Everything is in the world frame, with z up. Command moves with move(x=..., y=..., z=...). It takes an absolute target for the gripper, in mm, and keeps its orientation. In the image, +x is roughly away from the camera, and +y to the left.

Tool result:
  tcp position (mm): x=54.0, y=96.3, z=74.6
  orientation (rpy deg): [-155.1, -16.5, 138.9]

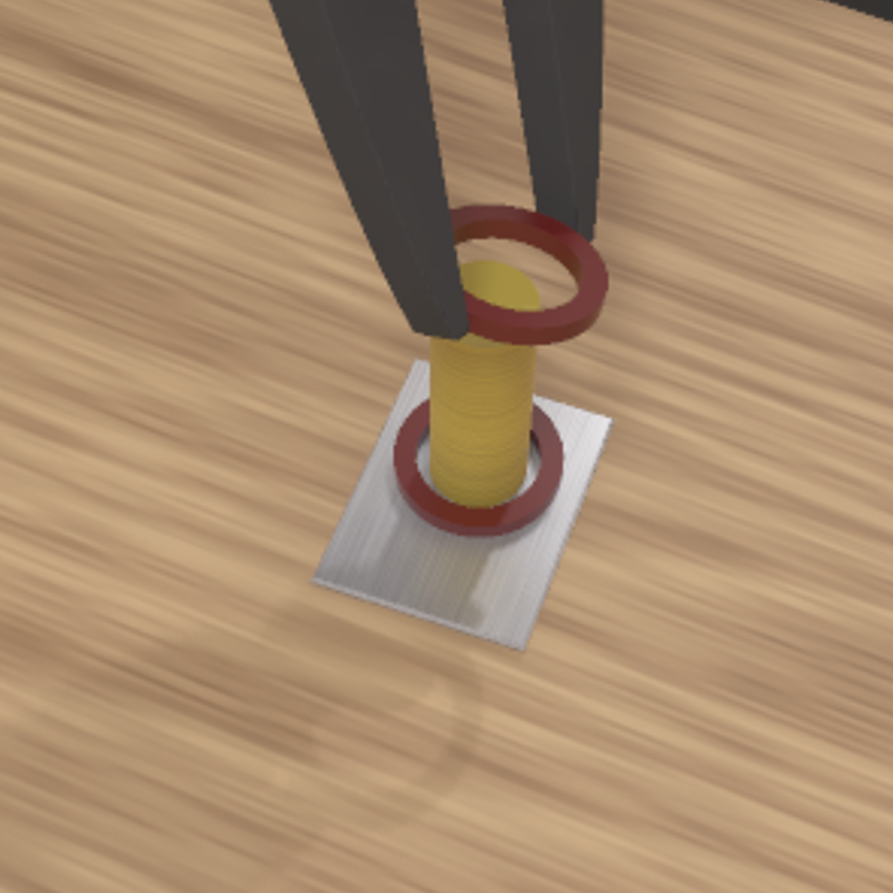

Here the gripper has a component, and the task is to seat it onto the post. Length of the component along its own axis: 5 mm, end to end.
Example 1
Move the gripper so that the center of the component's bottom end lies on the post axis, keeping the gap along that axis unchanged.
move(x=57.6, y=100.5, z=74.6)
